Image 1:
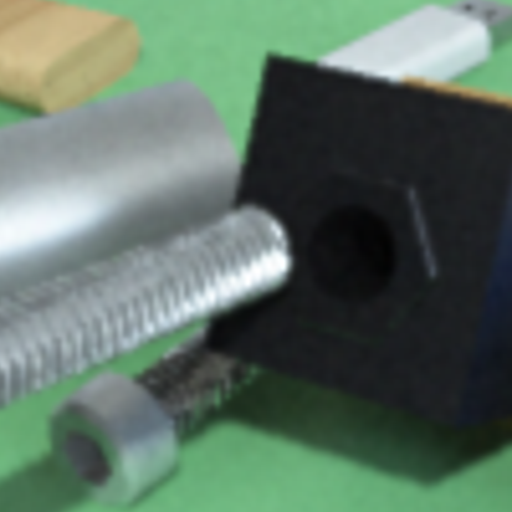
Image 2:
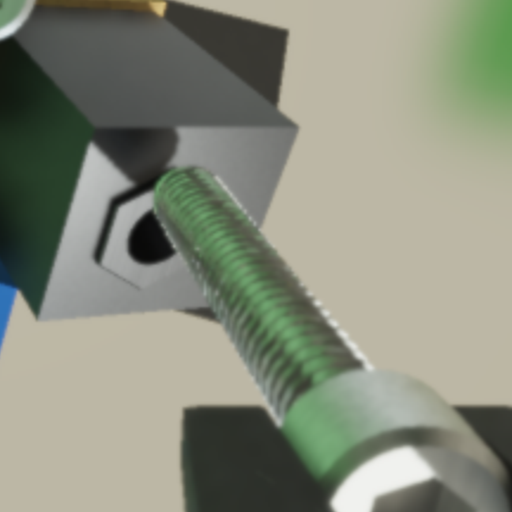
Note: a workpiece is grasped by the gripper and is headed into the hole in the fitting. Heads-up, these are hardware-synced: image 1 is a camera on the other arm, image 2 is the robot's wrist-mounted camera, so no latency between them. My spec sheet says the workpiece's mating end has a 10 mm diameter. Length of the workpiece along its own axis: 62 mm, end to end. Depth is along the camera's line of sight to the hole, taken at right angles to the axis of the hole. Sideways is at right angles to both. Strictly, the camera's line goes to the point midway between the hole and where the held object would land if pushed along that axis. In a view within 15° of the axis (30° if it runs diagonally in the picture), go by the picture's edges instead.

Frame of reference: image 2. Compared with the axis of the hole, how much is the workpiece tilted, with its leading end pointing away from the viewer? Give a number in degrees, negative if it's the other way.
23

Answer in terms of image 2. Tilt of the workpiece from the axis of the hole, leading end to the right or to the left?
right

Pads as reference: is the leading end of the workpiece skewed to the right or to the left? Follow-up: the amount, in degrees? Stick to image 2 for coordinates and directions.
0°

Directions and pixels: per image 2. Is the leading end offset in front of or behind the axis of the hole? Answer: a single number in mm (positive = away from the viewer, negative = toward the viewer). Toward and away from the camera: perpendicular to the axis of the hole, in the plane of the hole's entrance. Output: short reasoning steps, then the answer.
Image 2: leading end at x=187, y=197, hole at x=160, y=234
Image 1: leading end at x=257, y=247, hole at x=351, y=255
Let g be the gap along the axis, d the offset away from image 2's camera, and s the offset to the right in image 2
s ≈ 6.3 mm
In image 2 it looks -1.3 mm out along the axis: 0.77 g + 0.64 d - 0.02 s = -1.3
In image 1 it looks 10.4 mm out along the axis: 0.44 g - 0.7 d + 0.56 s = 10.4
Solving: g = 4.4 mm, d = -7.1 mm
Final answer: -7.1
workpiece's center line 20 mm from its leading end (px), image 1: x=125, y=302
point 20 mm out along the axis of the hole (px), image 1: x=264, y=251
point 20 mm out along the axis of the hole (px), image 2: x=244, y=331
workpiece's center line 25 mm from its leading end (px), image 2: x=248, y=286
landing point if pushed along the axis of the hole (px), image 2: x=170, y=179
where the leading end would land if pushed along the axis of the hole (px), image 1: x=276, y=248

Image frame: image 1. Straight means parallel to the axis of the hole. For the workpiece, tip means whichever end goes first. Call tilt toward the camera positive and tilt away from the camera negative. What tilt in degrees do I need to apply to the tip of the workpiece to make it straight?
-15°

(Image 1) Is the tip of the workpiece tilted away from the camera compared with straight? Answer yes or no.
no

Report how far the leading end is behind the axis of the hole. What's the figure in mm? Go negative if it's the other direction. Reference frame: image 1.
9.5
